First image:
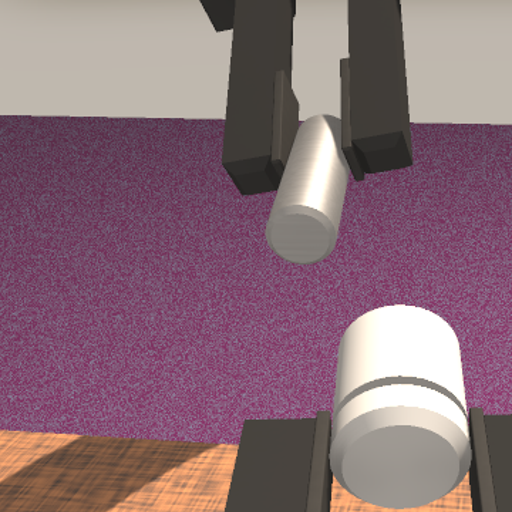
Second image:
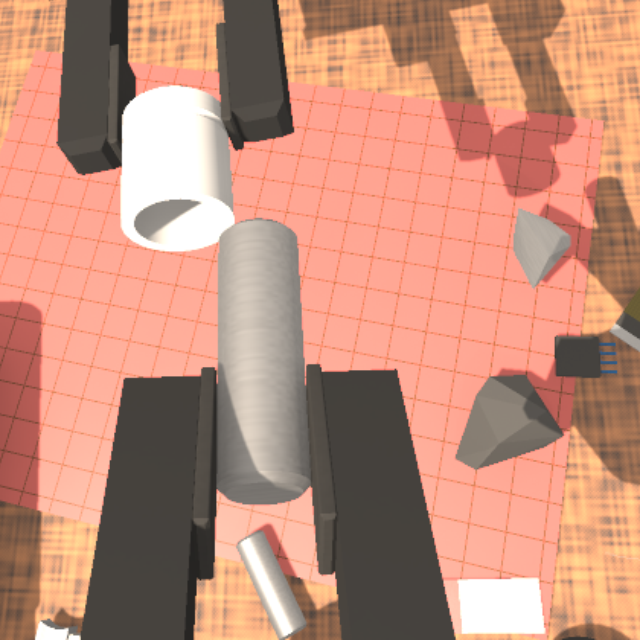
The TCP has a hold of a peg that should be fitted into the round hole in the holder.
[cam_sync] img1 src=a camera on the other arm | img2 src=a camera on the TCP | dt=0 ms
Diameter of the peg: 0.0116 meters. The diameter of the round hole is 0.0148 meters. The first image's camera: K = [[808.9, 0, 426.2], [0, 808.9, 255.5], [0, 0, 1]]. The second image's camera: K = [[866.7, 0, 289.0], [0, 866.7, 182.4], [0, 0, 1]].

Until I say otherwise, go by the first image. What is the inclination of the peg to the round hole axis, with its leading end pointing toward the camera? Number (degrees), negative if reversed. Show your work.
Leading end at (300, 238)
30 mm back along its center line: (321, 154)
If it were straight, that would be at (314, 159)
The difference has a component of 5.9 px toward the camera
At about 4.7 px/mm, that's 5.9 / 4.7 = 1.3 mm
Its back end leans asin(1.3 / 30) = 2° that way, so its leading end points away from the camera
Answer: -2
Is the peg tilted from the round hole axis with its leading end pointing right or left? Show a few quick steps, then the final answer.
Leading end at (300, 238)
30 mm back along its center line: (321, 154)
If it were straight, that would be at (314, 159)
The difference has a component of 6.8 px right
At about 5.21 px/mm, that's 6.8 / 5.21 = 1.3 mm
Its back end leans asin(1.3 / 30) = 2° that way, so its leading end points left
Answer: Left
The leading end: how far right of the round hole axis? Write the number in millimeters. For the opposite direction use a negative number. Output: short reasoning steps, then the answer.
Leading end at (300, 238), round hole at (399, 354)
Gap along the axis ≈ 13.4 mm
Pushed straight in, it lands at (291, 284)
Its miss has a component of 112.8 px left
Scale that way ≈ 6.56 px/mm
Offset = 112.8 / 6.56 = 17.2 mm
Answer: -17.2
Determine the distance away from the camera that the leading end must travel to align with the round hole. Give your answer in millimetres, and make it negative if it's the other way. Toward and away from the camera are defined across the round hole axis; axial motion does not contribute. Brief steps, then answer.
The first image: leading end at (300, 238), round hole at (399, 354)
The second image: leading end at (257, 236), round hole at (178, 223)
Let g be the gap along the axis, d the offset away from the first image's camera, and s the offset to the right in the first image
s ≈ -17.2 mm
In the first image it looks 19.0 mm out along the axis: 0.63 g - 0.77 d - 0.08 s = 19.0
In the second image it looks 2.3 mm out along the axis: 0.85 g + 0.49 d + 0.2 s = 2.3
Solving: g = 13.6 mm, d = -11.8 mm
Answer: +11.8
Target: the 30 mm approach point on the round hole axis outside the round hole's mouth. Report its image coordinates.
(397, 254)
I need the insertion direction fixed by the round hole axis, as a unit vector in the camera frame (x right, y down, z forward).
[0.04, 0.53, -0.85]
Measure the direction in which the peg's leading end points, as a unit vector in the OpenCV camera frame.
[-0.01, 0.56, -0.83]
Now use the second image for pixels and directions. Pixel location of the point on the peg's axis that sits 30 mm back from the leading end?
(262, 437)
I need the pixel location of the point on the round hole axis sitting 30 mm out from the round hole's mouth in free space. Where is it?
(183, 392)
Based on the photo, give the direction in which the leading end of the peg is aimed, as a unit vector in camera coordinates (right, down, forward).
[-0.04, -0.81, 0.58]
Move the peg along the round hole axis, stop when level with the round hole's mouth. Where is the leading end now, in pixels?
(251, 161)
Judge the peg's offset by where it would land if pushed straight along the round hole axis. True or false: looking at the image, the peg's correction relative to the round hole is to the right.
False
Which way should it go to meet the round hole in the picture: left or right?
Left
